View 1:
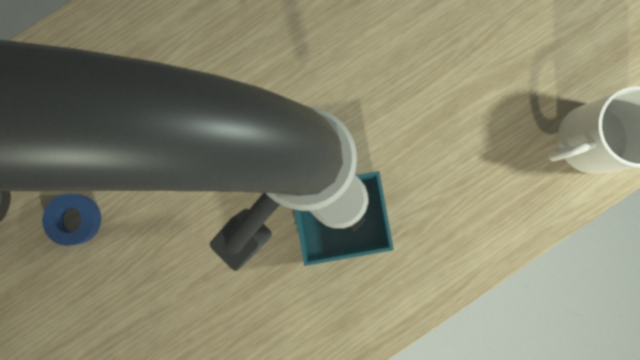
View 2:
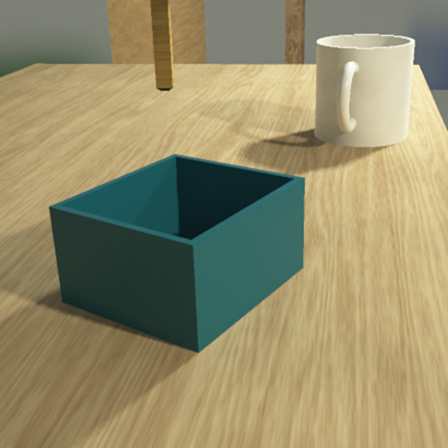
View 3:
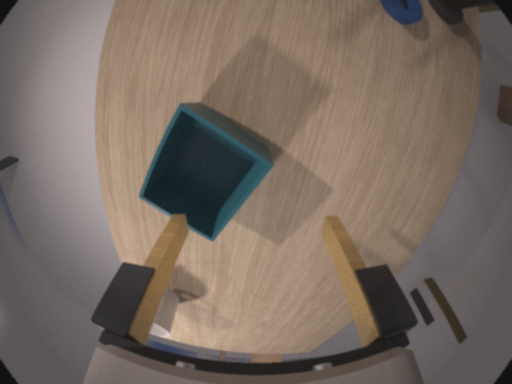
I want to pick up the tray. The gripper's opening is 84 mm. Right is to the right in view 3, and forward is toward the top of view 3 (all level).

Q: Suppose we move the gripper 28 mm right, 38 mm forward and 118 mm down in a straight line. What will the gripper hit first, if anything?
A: The tray
